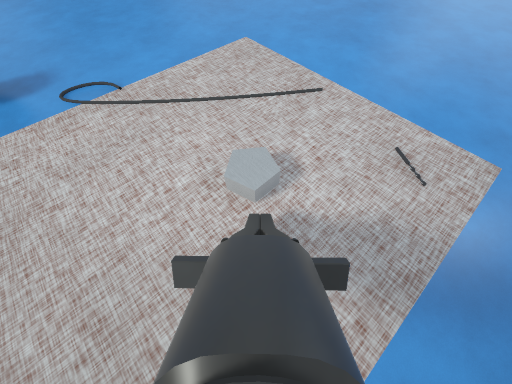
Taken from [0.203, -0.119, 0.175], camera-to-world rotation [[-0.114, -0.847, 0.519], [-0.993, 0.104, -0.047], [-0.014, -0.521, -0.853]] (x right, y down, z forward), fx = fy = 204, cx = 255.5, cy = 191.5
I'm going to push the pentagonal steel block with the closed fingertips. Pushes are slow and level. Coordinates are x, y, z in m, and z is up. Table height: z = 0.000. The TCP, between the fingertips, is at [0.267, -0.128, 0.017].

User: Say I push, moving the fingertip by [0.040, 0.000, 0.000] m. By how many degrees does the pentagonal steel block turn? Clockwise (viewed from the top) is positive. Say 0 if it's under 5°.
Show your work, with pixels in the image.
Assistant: The push goes from [260, 225] to [254, 185].
In the image, it goes mostly up.
The center of mass is at [251, 172].
The push's line passes through the center of mass.
Pushing up, through the center of mass, slides it with almost no turn.
Answer: 0
